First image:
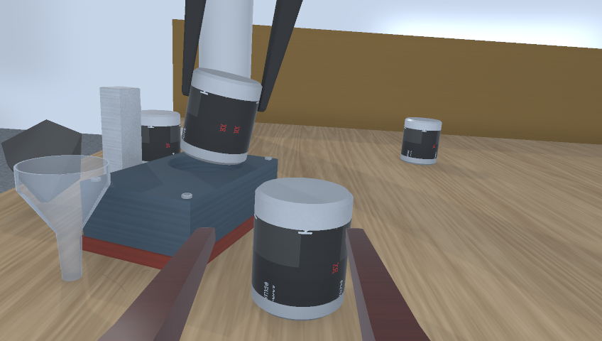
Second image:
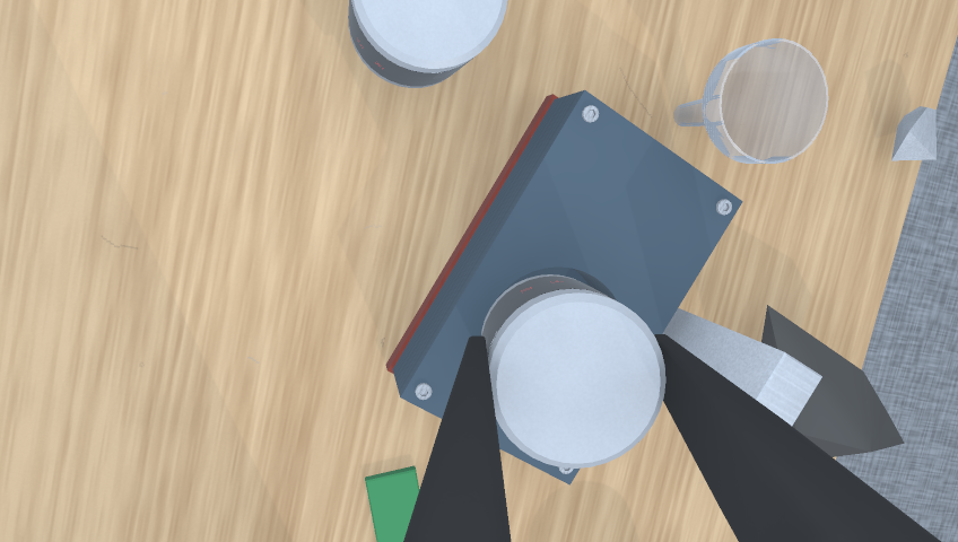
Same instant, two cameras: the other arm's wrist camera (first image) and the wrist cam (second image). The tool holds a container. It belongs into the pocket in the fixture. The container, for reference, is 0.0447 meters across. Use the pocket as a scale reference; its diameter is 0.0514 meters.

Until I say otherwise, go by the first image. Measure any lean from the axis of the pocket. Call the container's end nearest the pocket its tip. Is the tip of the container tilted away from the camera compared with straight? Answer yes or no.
yes
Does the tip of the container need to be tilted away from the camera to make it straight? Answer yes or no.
no
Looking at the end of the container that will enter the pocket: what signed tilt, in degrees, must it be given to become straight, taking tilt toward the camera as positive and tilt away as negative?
4°
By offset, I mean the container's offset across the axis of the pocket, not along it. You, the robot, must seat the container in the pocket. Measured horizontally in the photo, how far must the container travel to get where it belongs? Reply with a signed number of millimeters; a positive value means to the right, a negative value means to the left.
-4.4 mm
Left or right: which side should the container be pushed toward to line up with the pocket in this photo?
left
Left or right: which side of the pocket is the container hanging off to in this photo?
right
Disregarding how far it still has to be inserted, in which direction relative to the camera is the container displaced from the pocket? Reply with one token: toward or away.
toward
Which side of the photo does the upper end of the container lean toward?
The right.
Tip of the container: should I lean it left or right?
Right.
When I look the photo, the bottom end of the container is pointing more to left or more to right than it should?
left
